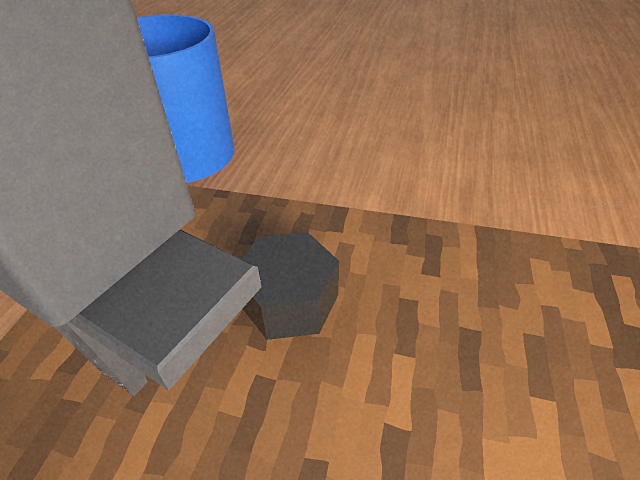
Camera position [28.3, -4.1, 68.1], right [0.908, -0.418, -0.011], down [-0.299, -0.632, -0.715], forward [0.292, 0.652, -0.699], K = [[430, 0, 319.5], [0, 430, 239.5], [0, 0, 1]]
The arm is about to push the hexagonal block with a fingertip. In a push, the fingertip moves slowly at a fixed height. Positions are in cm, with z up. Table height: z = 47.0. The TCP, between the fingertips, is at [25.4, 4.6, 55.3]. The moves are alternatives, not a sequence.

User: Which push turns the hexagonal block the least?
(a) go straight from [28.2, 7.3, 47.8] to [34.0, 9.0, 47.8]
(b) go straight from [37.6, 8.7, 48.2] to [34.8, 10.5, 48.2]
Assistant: (b)

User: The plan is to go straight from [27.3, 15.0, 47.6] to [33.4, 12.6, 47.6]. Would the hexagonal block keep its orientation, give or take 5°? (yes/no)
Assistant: no

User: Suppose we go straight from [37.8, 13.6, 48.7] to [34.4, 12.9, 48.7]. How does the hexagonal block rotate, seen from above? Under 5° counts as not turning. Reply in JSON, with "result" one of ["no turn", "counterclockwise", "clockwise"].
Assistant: {"result": "counterclockwise"}
